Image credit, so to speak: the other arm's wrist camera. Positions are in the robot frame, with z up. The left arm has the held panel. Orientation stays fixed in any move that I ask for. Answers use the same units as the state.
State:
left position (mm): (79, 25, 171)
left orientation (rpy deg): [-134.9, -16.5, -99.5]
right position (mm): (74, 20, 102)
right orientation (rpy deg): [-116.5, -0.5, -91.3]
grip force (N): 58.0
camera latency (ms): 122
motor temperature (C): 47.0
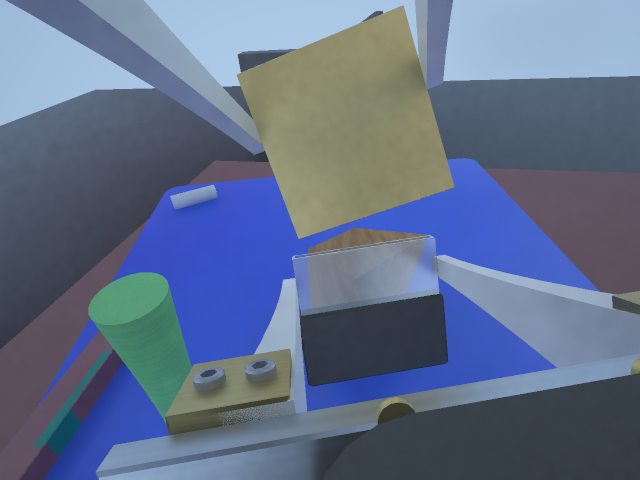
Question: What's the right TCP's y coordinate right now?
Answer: 20 mm
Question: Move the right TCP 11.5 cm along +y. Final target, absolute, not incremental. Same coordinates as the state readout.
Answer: (74, 135, 102)
